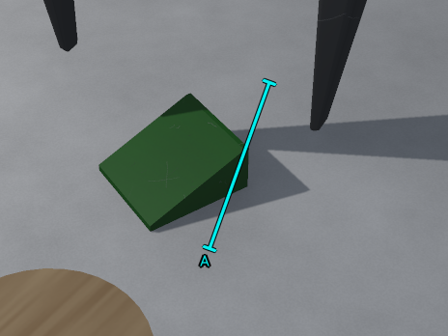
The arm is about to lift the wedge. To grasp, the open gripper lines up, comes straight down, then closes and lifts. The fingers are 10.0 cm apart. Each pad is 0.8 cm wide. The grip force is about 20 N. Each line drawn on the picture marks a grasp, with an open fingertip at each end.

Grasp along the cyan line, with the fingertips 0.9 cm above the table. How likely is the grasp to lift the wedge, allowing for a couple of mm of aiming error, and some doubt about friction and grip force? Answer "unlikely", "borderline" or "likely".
unlikely
